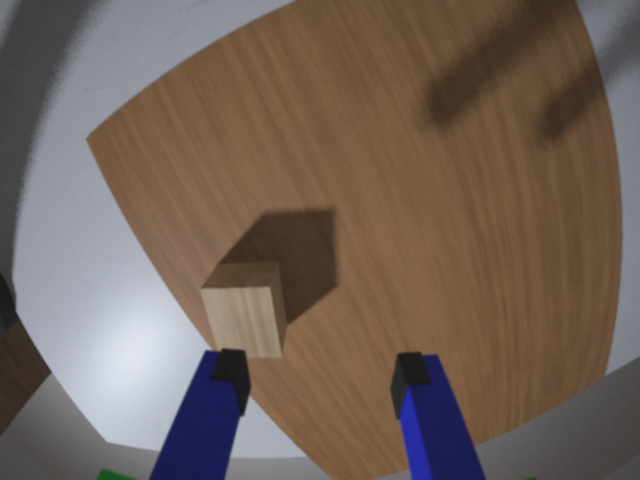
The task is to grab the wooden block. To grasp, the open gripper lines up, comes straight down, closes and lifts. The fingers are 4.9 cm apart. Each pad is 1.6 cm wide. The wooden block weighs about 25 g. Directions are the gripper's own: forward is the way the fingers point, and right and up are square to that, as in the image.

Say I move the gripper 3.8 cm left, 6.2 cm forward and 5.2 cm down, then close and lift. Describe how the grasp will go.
The fingers miss it, and close on air.

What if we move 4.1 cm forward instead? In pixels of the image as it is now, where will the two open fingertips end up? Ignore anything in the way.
(267, 306) and (377, 308)

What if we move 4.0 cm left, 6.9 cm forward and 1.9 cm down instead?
(209, 303) and (294, 308)

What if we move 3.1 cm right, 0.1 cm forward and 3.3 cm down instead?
(337, 425) and (451, 417)

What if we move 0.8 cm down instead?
(251, 385) and (389, 387)

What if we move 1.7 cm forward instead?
(257, 339) and (385, 341)

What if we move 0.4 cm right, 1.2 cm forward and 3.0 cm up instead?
(260, 275) and (412, 278)

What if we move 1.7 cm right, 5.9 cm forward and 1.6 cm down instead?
(307, 312) and (400, 313)

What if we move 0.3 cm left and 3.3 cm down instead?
(251, 424) and (371, 427)
